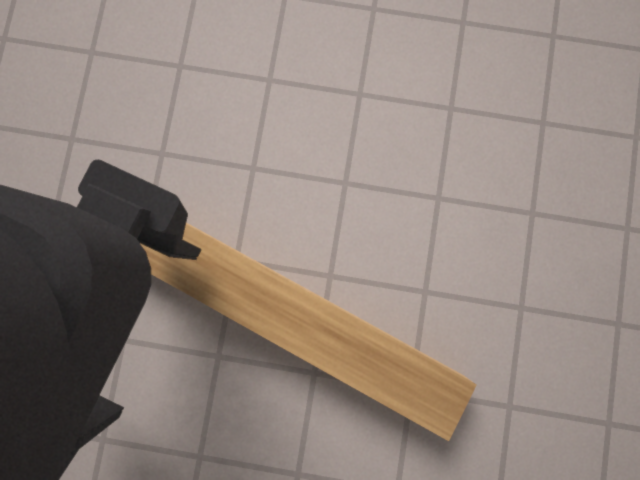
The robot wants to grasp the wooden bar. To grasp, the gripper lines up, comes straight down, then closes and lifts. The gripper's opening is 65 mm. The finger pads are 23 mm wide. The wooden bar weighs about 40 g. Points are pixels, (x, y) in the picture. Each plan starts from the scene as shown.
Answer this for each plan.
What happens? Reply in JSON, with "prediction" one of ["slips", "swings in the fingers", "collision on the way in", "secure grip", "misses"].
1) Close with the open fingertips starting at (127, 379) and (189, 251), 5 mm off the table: {"prediction": "collision on the way in"}
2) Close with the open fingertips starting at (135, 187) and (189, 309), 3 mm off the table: {"prediction": "collision on the way in"}
